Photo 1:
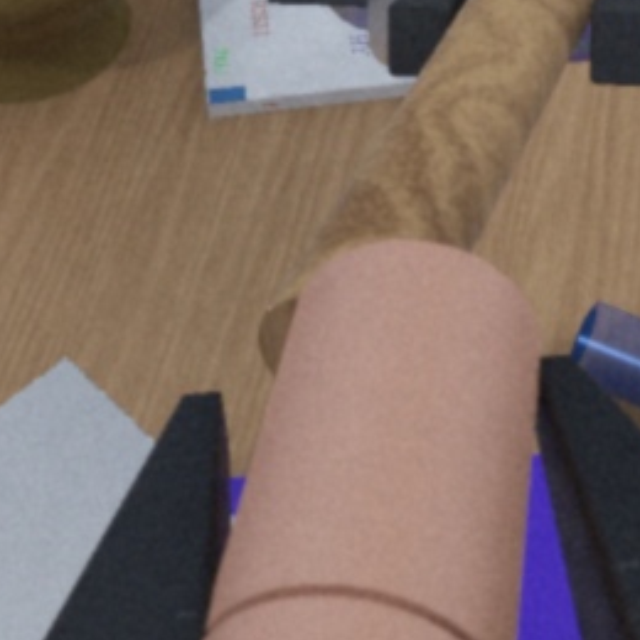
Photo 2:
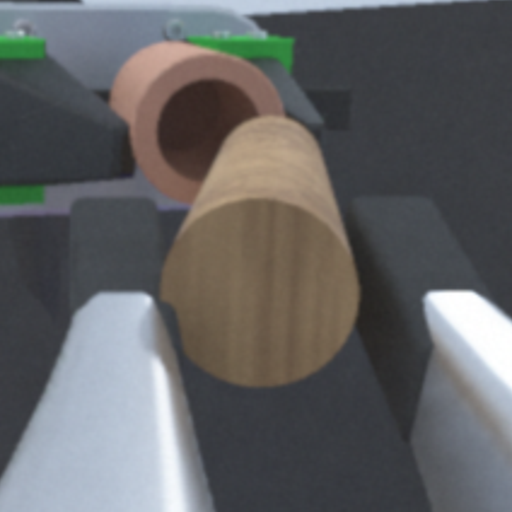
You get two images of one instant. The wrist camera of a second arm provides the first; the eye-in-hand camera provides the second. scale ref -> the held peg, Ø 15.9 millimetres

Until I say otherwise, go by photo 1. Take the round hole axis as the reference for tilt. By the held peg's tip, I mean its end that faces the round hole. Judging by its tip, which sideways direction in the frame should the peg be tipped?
Right

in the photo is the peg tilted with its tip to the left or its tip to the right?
left

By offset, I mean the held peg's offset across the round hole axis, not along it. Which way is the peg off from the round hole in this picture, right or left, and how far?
Left, 7.9 mm

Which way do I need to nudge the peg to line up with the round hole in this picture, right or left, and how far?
Right, 7.9 mm

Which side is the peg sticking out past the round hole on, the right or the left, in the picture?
left

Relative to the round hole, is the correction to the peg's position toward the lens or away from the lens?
Toward the lens

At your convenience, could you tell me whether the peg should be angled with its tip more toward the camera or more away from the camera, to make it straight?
Toward

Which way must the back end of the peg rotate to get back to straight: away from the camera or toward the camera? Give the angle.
Away from the camera, 4°

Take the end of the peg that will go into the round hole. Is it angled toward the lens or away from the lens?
Away from the lens
